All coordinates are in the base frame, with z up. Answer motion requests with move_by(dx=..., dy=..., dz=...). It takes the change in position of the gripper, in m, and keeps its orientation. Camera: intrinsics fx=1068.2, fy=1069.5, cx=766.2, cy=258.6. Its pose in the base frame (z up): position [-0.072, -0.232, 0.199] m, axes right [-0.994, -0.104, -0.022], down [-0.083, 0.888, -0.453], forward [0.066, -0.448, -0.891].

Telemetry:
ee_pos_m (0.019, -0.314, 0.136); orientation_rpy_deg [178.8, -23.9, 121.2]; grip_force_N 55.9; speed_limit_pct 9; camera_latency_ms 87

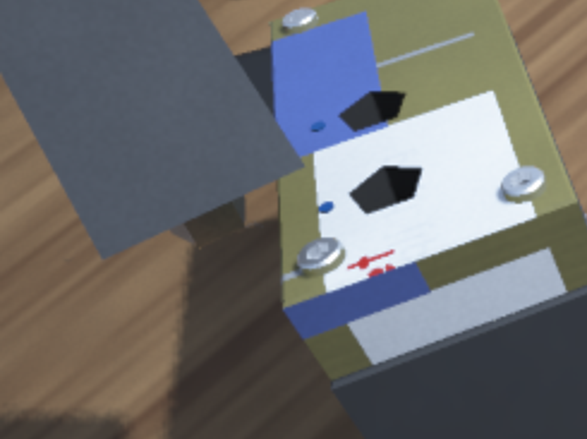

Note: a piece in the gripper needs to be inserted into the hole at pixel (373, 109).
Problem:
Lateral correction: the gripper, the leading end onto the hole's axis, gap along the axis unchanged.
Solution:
move_by(dx=-0.013, dy=-0.024, dz=-0.006)
